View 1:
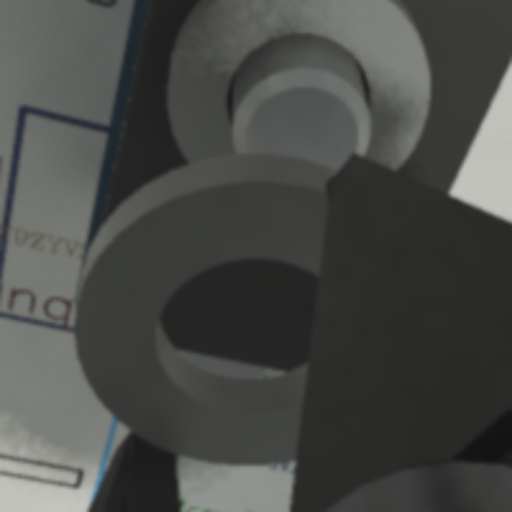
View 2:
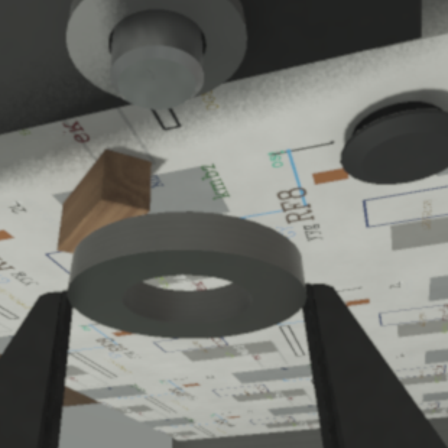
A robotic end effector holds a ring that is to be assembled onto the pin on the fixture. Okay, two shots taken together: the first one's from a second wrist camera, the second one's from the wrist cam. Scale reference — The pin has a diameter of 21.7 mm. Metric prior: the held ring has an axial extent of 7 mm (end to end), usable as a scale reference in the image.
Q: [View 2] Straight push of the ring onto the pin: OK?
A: No. Tilt the ring's back end 2 degrees right, pivoting on its leading end. Move the ring 6.1 mm left and 5.9 mm closer to the camera. Then push it straight on.
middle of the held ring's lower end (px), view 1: (251, 307)
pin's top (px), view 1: (302, 139)
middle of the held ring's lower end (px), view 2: (187, 266)
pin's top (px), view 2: (156, 85)
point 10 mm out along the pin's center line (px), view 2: (156, 120)
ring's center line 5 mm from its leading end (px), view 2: (187, 292)
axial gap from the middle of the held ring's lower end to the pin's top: 40.7 mm
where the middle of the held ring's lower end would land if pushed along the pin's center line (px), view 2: (183, 101)
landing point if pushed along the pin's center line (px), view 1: (248, 149)

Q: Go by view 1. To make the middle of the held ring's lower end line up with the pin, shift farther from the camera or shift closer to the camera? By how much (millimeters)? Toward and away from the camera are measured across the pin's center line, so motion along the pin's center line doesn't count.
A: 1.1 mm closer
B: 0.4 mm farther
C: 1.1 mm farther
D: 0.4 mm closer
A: A

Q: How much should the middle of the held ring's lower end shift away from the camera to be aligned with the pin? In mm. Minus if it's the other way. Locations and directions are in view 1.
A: -1.1
